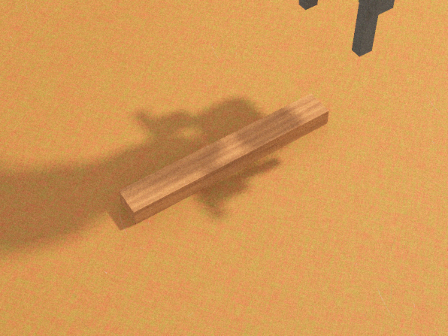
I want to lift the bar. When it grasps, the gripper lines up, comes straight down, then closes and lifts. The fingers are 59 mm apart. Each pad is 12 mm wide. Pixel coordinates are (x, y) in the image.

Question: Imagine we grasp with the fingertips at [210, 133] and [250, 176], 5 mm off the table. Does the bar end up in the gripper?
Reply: Yes.
